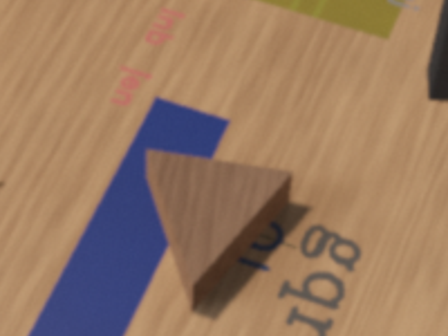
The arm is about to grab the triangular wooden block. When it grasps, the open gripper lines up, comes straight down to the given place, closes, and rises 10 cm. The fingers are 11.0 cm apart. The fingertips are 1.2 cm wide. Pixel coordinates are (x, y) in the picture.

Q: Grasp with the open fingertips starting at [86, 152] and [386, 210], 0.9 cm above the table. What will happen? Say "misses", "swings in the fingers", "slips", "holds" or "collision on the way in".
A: holds
